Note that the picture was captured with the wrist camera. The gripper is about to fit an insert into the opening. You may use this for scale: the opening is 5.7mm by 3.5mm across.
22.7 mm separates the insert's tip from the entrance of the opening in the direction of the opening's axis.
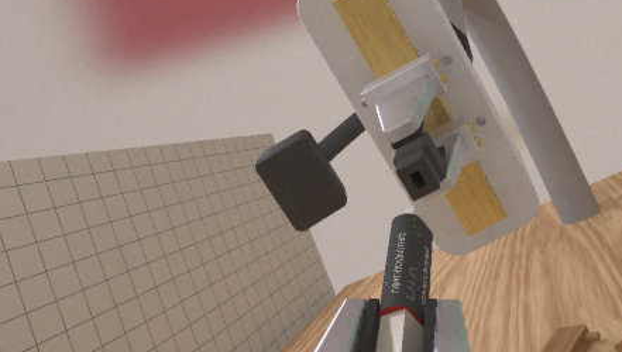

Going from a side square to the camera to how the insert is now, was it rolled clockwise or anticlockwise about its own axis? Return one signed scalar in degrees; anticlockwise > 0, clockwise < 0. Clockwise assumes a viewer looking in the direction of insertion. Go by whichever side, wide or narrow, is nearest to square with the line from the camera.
34
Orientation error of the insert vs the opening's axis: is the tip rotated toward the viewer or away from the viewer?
Toward
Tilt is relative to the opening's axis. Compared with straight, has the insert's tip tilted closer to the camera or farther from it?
Closer to the camera.
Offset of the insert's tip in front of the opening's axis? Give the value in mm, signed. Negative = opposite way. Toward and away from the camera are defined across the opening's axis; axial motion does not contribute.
0.1
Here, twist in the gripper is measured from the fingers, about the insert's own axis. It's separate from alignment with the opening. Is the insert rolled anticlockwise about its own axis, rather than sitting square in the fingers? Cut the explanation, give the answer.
Yes
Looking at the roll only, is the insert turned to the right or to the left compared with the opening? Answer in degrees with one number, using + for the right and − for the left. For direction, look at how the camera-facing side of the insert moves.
0
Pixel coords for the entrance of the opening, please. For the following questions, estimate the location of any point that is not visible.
[417, 179]
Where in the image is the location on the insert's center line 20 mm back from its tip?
[408, 273]
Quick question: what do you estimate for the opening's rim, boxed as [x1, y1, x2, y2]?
[408, 170, 426, 189]
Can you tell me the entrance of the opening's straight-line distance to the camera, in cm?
16.9 cm
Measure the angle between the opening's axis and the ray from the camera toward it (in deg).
24
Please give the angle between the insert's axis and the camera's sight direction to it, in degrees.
47
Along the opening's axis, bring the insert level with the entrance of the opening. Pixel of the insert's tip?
[417, 179]
